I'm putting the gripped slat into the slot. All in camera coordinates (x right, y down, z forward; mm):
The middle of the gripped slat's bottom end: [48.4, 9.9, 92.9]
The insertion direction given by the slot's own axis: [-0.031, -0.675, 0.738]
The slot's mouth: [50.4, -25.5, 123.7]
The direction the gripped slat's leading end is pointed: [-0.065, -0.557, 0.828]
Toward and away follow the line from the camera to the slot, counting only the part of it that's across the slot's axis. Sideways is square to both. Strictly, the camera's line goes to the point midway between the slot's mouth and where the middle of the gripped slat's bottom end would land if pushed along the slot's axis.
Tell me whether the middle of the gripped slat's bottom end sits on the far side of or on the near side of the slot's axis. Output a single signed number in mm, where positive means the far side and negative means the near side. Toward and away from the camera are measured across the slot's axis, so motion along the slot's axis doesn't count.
2

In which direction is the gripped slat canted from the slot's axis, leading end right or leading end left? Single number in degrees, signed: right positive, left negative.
-7

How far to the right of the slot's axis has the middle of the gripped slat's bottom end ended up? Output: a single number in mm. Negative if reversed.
-6

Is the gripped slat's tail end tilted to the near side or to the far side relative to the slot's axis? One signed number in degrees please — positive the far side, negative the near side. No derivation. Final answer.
-6
